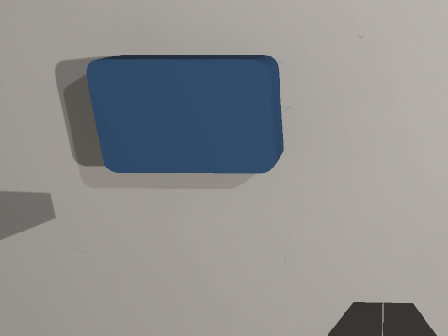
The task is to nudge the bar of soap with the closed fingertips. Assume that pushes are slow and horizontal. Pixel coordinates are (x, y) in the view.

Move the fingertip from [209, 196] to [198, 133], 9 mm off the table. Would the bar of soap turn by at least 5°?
No
